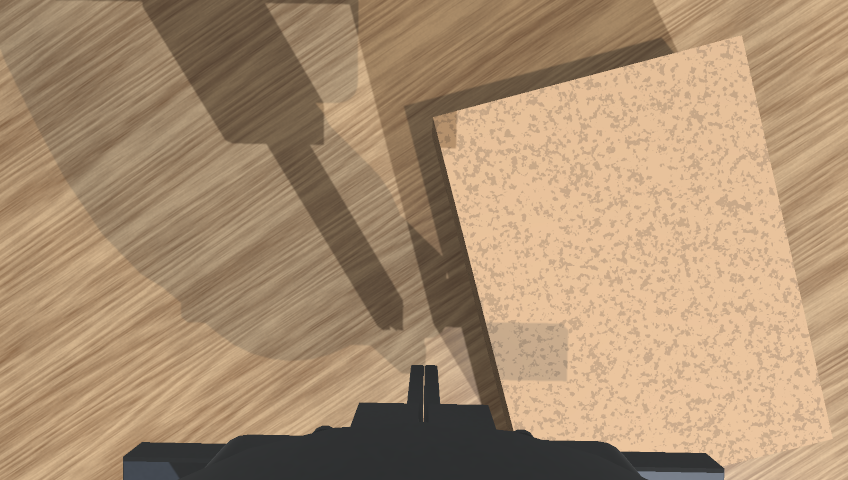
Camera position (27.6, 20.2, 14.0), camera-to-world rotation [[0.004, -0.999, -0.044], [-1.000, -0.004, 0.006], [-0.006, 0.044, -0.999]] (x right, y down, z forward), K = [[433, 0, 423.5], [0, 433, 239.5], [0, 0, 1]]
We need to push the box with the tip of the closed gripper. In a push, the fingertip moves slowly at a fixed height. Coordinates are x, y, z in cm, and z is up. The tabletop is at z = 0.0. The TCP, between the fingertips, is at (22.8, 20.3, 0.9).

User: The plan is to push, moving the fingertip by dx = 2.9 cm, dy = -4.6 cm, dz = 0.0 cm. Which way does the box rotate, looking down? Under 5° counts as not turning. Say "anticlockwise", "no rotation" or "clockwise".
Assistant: no rotation
